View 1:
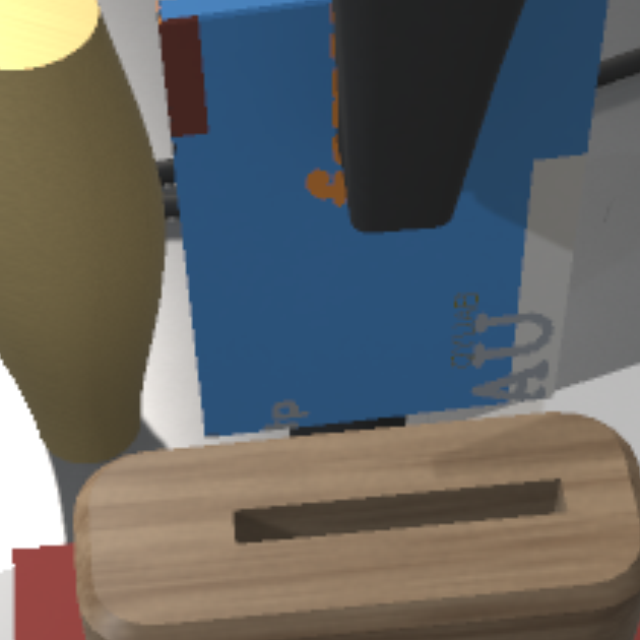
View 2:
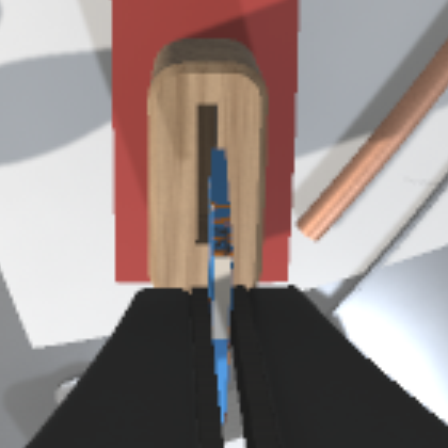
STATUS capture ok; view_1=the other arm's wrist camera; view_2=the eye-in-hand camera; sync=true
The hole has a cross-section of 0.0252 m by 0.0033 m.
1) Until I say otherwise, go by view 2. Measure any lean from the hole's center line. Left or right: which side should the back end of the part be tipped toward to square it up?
Right
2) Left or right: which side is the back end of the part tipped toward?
Left
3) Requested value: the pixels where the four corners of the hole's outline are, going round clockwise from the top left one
(197, 104), (218, 104), (215, 244), (195, 244)
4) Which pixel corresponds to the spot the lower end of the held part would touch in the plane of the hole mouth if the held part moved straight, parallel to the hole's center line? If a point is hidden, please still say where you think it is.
(213, 189)
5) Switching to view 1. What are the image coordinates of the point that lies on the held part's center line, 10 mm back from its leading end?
(377, 298)
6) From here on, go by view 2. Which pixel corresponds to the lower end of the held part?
(216, 222)
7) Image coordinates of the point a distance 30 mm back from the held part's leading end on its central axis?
(219, 337)
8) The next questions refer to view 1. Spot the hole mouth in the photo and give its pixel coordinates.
(398, 511)
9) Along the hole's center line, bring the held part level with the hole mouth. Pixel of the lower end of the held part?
(370, 526)
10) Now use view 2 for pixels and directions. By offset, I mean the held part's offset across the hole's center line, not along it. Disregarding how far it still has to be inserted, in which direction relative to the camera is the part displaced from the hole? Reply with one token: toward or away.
away
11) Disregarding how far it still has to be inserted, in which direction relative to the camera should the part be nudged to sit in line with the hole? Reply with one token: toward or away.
toward
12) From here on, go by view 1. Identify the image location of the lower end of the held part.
(376, 409)
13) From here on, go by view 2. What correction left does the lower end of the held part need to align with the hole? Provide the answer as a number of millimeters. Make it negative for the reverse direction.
1
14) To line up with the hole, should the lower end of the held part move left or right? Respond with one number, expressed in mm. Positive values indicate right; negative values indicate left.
-1
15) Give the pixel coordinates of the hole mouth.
(206, 177)
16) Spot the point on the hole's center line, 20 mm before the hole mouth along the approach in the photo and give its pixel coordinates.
(210, 229)
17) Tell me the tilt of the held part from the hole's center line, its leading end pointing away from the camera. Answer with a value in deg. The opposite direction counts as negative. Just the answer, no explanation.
-1
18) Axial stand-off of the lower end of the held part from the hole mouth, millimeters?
13 mm
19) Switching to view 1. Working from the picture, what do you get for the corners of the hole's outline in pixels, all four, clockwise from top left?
(232, 510), (560, 478), (568, 512), (235, 544)
